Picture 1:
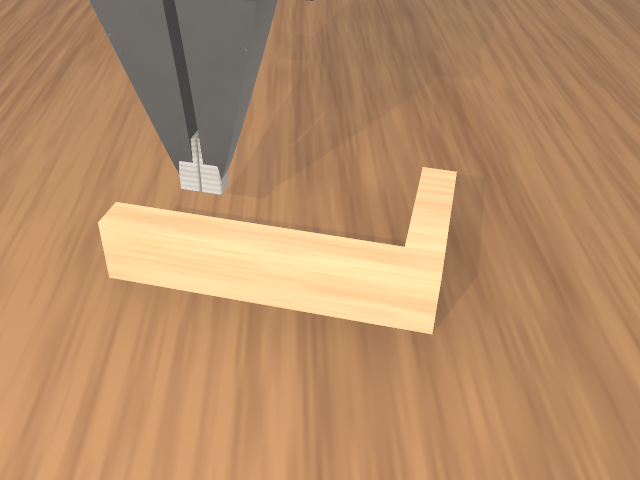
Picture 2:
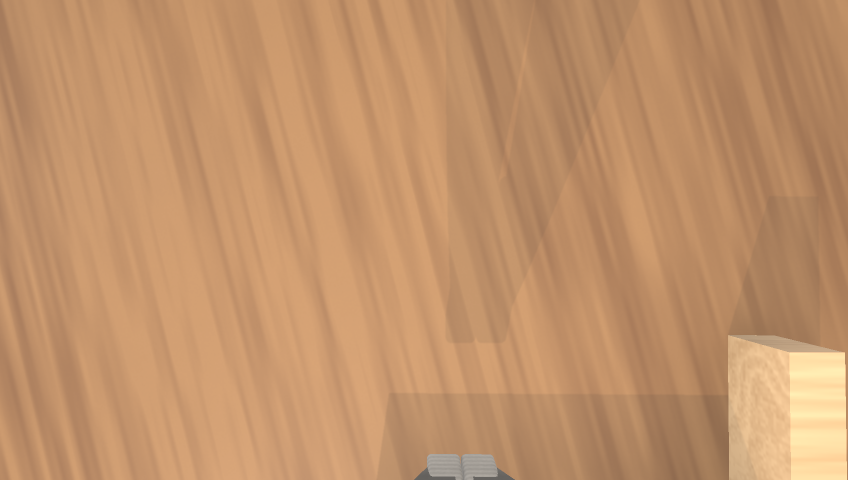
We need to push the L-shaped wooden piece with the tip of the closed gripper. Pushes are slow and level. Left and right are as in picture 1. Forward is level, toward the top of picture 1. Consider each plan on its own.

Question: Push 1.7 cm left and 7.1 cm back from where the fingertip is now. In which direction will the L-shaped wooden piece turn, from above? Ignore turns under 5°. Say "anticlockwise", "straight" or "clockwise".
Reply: anticlockwise

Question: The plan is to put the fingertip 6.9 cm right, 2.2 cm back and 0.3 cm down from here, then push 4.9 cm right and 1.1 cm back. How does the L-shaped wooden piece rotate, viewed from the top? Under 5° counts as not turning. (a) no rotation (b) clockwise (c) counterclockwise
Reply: b

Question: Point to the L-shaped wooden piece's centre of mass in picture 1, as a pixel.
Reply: [321, 255]
